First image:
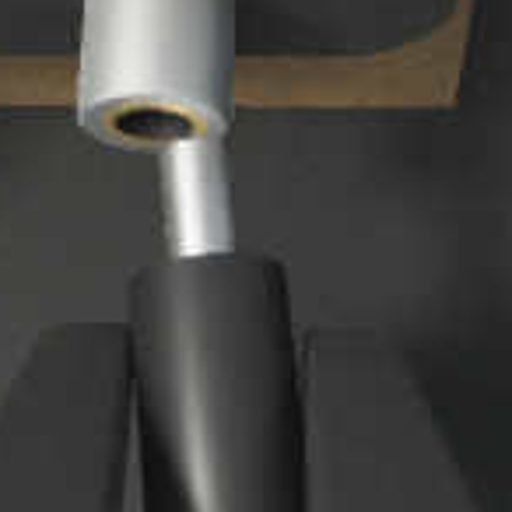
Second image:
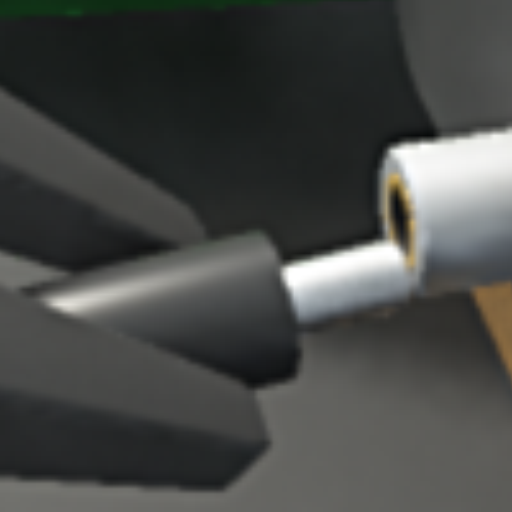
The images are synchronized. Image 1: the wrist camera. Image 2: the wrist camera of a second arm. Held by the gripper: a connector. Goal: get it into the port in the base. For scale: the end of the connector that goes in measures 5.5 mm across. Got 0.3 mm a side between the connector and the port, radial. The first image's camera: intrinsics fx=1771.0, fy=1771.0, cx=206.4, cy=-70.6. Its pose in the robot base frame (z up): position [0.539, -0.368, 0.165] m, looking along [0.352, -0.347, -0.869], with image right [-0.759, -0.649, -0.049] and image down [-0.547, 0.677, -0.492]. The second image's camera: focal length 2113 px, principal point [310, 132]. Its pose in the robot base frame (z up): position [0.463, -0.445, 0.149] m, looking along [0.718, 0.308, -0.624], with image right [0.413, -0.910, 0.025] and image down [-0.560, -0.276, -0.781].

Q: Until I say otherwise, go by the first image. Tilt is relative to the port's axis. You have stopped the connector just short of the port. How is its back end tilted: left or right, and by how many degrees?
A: Right, 6.9°
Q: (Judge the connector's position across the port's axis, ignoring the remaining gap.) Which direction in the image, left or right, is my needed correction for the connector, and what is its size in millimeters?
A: Left, 3.1 mm
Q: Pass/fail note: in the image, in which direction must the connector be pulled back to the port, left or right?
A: Left
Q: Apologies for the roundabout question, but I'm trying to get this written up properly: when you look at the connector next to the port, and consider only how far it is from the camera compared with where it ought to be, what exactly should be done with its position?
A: Move it closer to the camera
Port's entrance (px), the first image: [154, 124]
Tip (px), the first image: [193, 143]
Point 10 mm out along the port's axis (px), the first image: [148, 250]
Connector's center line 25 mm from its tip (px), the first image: [225, 472]
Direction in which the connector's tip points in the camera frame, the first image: [-0.09, -0.86, 0.49]
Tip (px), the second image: [404, 273]
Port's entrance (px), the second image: [400, 223]
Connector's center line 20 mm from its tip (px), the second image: [161, 334]
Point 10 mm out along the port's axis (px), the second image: [277, 242]
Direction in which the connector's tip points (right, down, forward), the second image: [0.93, -0.21, 0.30]
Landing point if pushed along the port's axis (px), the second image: [409, 272]
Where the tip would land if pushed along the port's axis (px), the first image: [194, 138]
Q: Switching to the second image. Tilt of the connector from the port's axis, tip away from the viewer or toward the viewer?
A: Away
